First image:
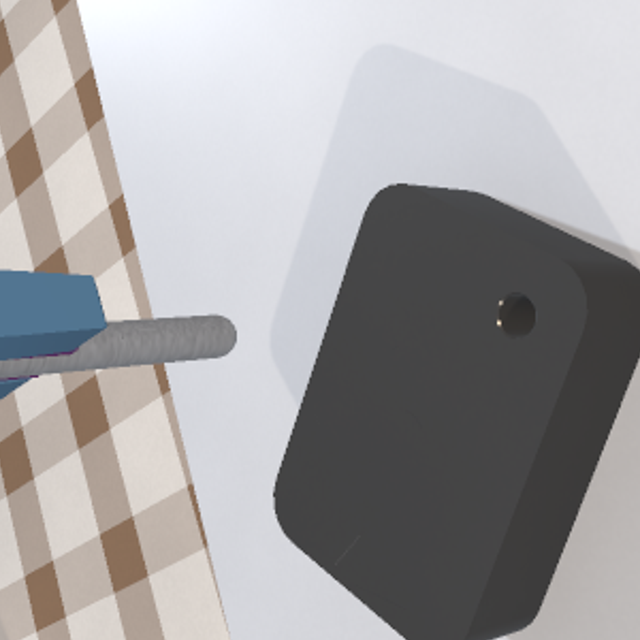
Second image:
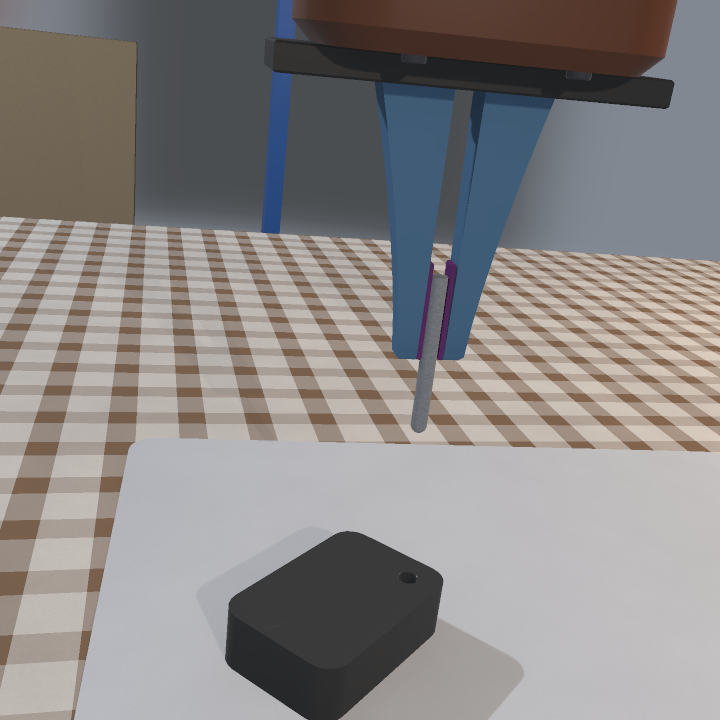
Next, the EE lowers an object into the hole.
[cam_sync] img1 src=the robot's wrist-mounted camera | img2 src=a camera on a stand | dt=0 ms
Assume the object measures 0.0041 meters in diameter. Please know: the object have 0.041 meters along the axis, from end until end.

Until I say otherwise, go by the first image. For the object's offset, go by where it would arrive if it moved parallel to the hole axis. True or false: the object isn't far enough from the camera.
False

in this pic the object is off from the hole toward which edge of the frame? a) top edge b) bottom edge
b

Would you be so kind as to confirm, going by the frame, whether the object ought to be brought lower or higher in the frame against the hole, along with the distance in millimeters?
Higher, 1.4 mm

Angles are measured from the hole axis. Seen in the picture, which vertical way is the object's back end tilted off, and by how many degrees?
Down, 2°

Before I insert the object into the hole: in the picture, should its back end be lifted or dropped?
Lifted

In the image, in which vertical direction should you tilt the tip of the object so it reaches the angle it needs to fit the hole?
Down
